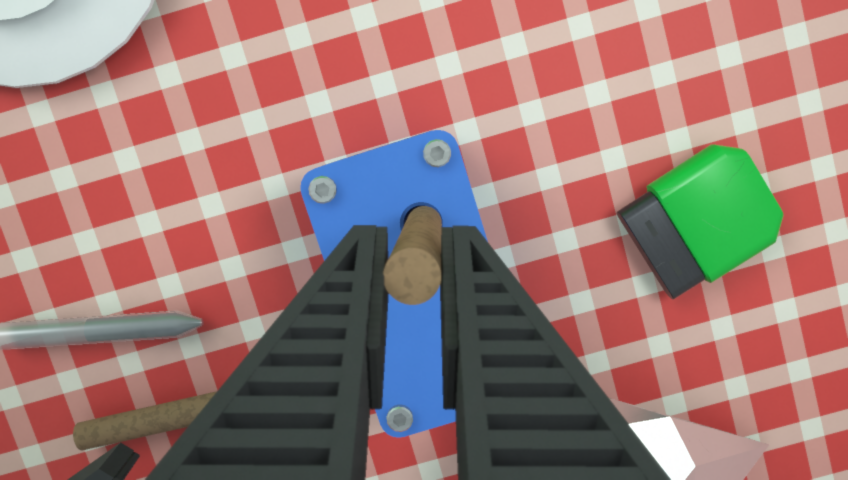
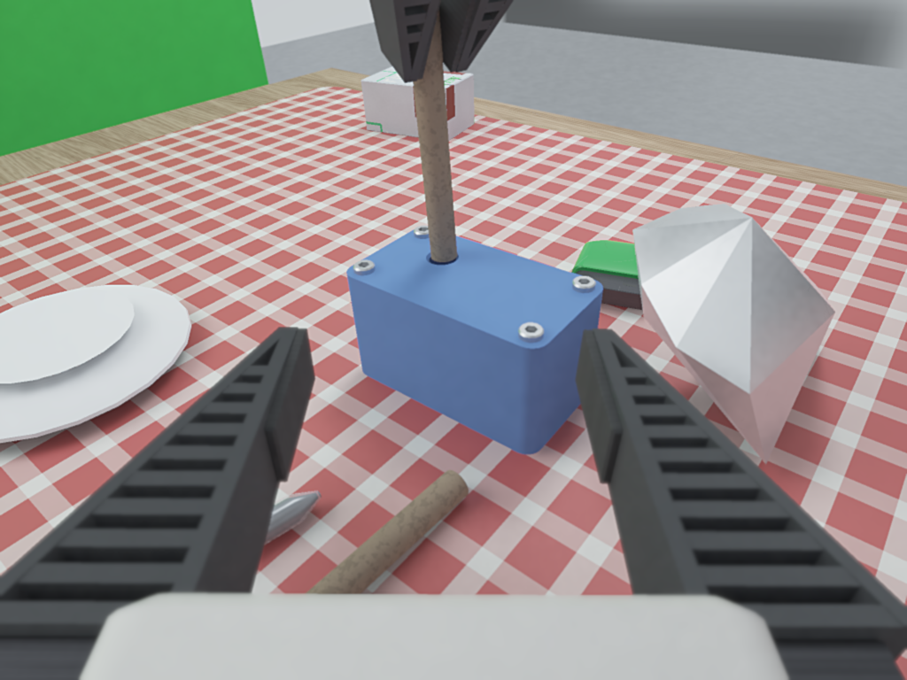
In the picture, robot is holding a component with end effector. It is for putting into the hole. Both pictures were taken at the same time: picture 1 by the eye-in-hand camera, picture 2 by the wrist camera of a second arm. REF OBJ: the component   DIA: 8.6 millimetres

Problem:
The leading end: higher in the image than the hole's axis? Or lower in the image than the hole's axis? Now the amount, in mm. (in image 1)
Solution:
0.1 mm higher
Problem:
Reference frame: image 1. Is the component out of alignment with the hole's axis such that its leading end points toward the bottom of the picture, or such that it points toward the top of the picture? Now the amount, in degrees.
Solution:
1 degree down
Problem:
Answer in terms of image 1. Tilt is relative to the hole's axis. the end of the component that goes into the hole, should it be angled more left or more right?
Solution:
left
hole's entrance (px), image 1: [421, 223]
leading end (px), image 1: [424, 223]
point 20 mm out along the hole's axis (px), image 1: [421, 234]
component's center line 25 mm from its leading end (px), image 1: [421, 236]
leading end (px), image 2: [444, 255]
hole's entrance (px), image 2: [442, 257]
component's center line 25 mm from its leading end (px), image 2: [437, 182]
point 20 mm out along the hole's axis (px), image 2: [439, 199]
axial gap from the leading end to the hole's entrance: 0.3 mm
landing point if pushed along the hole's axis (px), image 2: [444, 256]
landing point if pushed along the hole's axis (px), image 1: [424, 223]
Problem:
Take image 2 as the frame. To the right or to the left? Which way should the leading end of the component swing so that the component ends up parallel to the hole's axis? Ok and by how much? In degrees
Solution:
2 degrees left
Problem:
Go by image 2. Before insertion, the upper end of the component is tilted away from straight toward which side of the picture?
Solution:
Left
